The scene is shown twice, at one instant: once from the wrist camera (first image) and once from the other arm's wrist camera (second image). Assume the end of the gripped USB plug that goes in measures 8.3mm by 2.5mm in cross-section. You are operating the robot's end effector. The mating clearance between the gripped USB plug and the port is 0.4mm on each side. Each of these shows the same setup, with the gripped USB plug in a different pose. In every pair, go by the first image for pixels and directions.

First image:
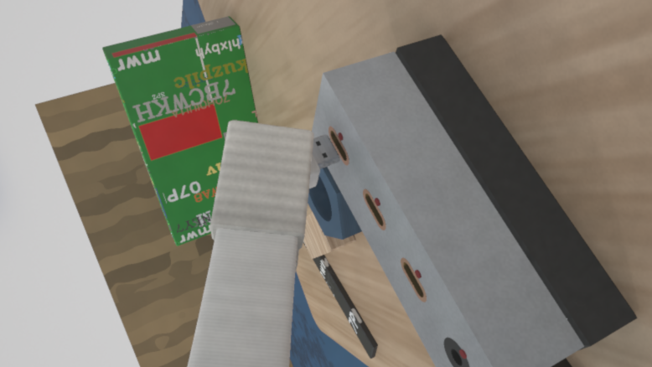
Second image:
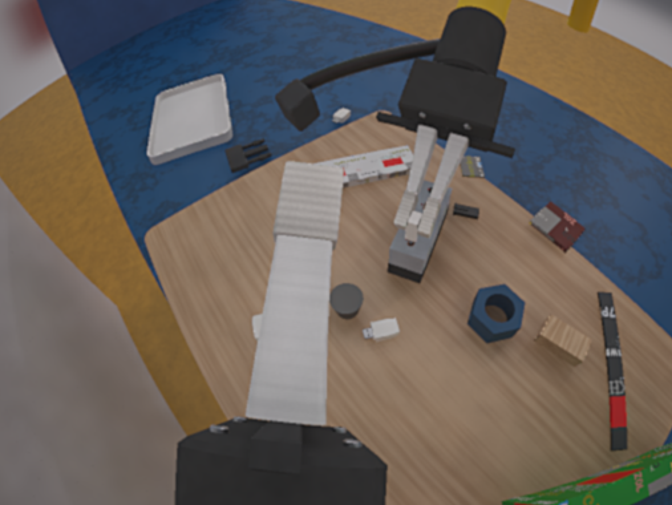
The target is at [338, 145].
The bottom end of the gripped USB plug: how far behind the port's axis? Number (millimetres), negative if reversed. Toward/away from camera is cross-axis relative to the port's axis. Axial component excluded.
0.0

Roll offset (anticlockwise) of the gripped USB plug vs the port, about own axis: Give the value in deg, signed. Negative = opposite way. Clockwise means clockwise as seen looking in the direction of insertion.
0.0
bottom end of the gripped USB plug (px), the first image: [332, 147]
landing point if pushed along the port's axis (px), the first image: [338, 145]

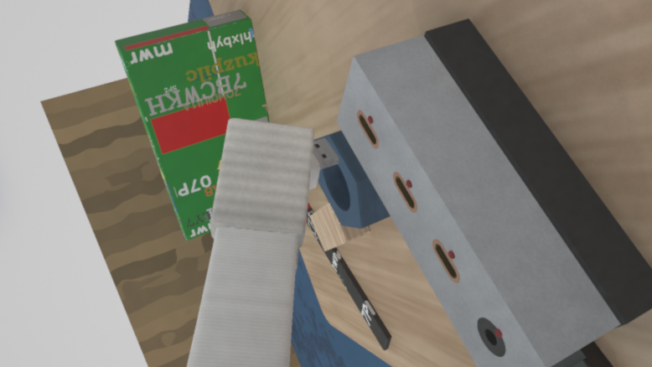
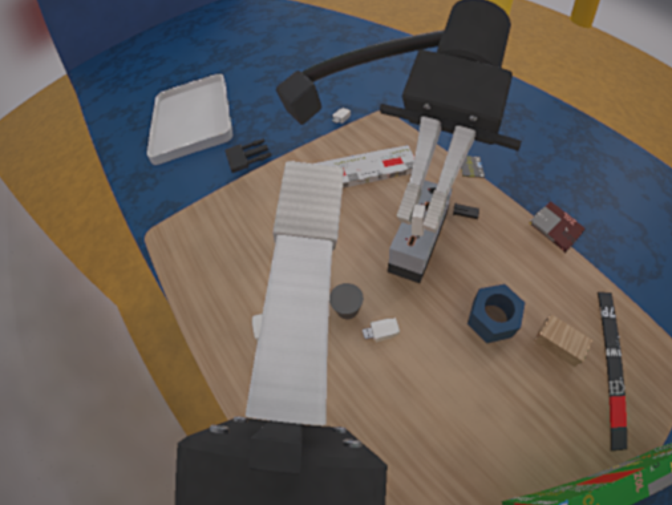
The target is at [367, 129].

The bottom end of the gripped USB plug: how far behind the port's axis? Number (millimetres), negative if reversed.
3.7

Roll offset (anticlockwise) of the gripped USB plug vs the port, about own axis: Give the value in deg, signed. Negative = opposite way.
9.8
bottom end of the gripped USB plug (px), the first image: [331, 150]
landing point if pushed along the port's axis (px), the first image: [364, 138]

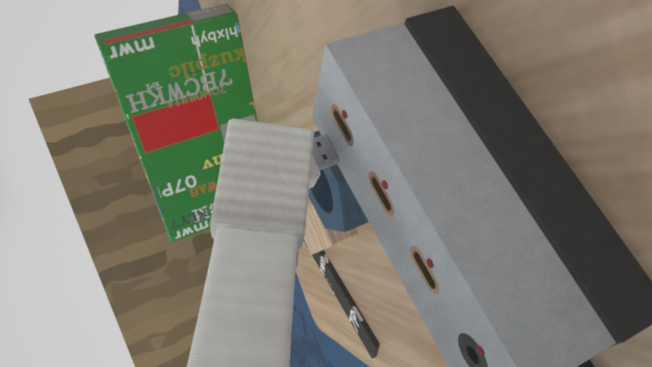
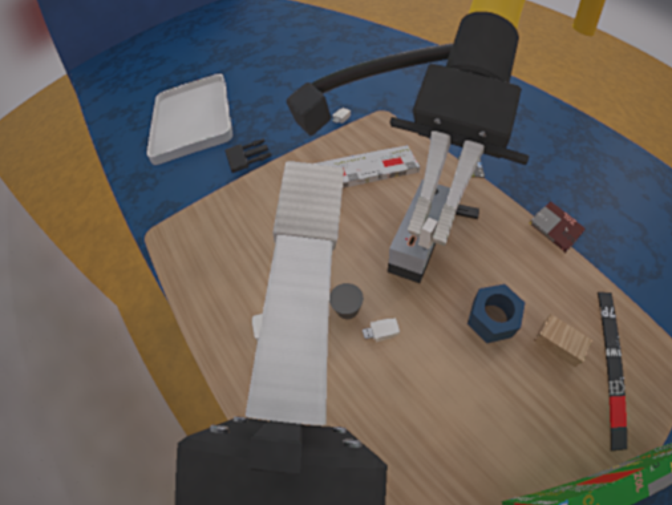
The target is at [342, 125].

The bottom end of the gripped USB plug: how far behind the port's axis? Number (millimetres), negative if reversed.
10.8

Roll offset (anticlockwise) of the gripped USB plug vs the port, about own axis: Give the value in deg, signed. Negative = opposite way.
-8.3
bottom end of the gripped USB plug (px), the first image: [332, 148]
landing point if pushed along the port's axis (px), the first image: [333, 148]
